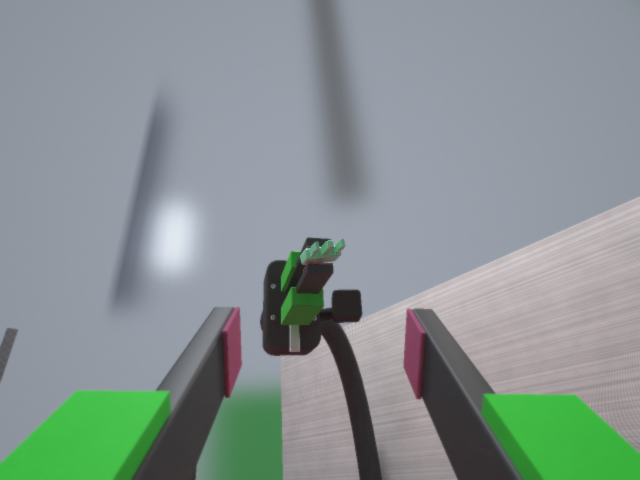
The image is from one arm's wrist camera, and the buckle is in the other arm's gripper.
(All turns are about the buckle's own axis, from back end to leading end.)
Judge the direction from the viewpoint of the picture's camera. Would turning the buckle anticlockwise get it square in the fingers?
no

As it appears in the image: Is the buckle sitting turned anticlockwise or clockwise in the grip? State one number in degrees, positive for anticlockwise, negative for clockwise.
+11.2
